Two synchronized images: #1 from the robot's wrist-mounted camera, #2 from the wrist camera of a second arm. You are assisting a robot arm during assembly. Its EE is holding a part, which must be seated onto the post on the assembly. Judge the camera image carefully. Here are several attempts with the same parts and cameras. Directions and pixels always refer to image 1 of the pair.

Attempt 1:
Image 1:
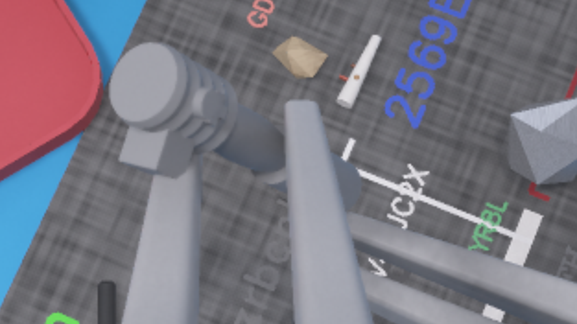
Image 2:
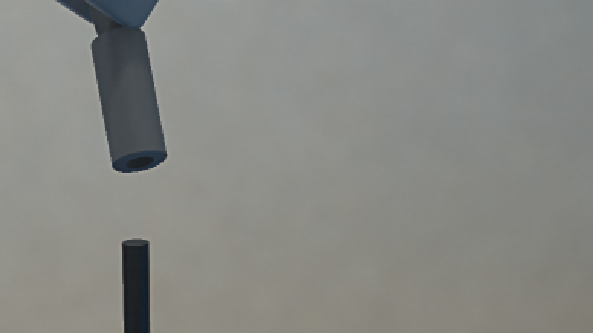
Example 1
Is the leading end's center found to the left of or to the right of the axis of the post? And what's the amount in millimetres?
0 mm
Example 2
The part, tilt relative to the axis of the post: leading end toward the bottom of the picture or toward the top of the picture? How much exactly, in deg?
down, 1°
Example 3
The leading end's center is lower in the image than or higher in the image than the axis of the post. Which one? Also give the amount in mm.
higher, 1 mm
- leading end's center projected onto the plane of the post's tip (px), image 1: (331, 208)

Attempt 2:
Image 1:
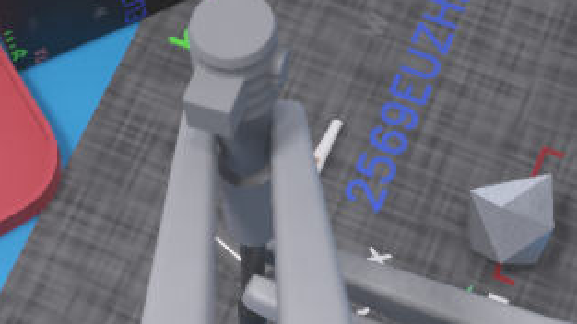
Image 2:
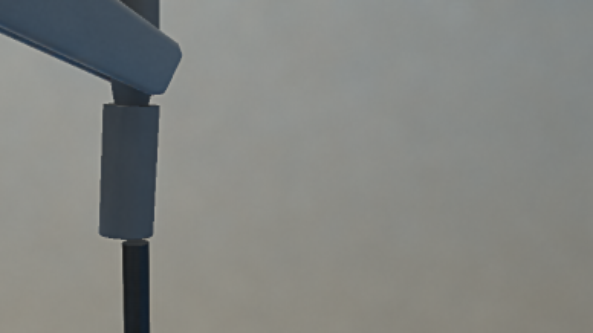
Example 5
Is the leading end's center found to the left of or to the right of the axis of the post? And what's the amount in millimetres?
0 mm
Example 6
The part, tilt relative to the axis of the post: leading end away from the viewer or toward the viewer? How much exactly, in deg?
toward, 5°
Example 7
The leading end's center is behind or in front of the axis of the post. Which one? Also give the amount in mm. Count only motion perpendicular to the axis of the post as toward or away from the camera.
in front, 2 mm
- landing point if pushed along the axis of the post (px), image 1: (253, 225)
